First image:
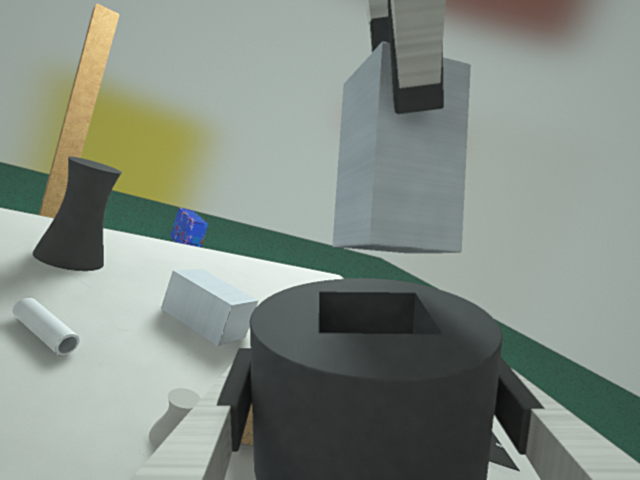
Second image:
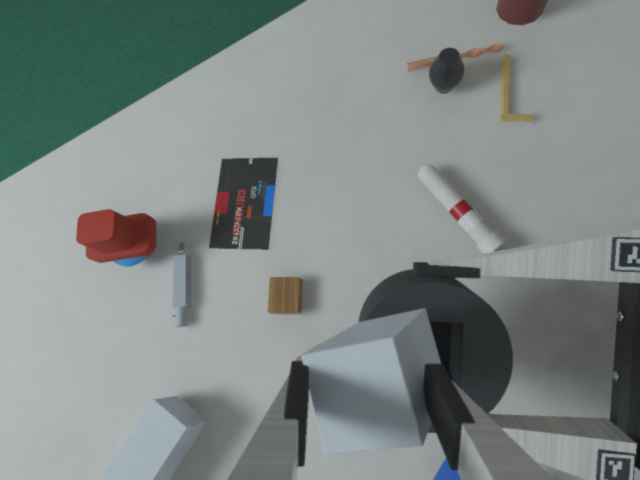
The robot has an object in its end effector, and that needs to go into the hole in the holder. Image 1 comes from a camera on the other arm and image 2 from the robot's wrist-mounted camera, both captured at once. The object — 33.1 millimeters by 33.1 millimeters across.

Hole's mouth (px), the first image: [373, 310]
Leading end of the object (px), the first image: [392, 249]
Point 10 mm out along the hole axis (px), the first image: [374, 281]
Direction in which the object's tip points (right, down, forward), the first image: [-0.07, 1.00, -0.06]
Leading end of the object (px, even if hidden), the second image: [400, 350]
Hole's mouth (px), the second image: [425, 356]
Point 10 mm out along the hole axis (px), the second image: [427, 363]
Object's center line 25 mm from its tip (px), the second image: [387, 365]
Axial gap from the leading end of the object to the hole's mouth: 17.2 mm
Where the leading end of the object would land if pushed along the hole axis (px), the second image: [397, 339]
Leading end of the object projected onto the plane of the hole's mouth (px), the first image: [390, 296]
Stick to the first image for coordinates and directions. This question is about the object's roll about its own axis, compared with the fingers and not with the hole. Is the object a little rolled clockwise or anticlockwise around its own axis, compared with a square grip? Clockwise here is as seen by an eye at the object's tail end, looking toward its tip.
Anticlockwise
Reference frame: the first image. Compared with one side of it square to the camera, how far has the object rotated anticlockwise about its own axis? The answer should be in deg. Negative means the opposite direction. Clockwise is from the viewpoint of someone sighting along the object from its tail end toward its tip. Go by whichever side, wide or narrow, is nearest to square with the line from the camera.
28
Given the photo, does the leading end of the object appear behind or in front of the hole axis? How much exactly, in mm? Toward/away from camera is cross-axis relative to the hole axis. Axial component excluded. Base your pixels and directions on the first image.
Behind, 14.8 mm
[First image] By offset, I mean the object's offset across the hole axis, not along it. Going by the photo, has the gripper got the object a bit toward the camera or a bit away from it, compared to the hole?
A bit away from the camera, 14.8 mm.
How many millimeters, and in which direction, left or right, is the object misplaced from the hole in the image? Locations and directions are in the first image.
5.5 mm, right
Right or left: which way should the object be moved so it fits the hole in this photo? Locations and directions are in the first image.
left
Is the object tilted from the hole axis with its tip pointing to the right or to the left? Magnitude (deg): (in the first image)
Left, 1 degree
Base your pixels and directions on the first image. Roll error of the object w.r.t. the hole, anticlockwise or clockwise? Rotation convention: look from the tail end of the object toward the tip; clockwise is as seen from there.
Anticlockwise
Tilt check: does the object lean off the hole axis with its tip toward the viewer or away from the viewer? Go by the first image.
Toward
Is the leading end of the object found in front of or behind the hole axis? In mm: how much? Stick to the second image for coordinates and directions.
In front, 11.7 mm
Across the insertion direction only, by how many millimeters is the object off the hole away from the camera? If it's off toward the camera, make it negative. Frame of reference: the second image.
-11.7 mm
